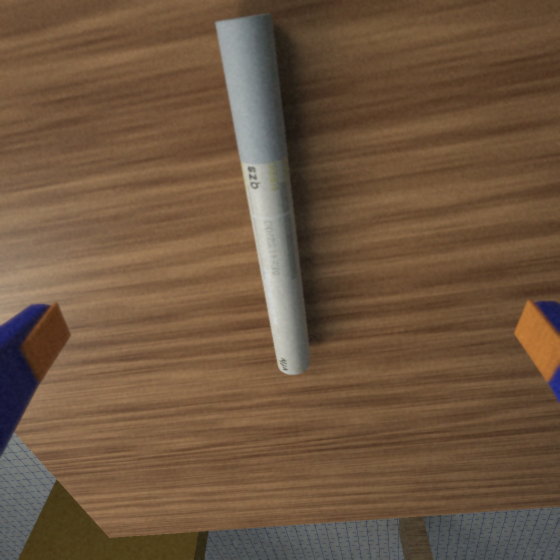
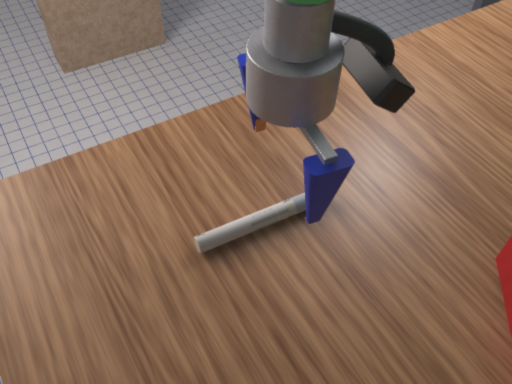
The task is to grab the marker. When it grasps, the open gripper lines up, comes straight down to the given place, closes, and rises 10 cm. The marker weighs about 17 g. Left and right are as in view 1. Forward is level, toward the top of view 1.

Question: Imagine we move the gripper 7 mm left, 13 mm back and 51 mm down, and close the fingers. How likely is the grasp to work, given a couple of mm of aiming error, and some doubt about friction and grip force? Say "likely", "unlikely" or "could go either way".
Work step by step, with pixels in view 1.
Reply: Open fingertips: (121, 255) and (419, 252)
Their height above the table: 22 mm
Way in: clear.
Between the pads: nothing. They close 6 mm short of it.
Answer: unlikely

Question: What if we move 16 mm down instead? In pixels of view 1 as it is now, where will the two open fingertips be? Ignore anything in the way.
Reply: (91, 281) and (492, 278)

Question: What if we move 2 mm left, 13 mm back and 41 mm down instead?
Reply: (125, 269) and (442, 266)

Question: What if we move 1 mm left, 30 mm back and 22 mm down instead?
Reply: (119, 346) and (451, 345)

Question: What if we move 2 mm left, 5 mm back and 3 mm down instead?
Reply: (68, 326) and (498, 323)
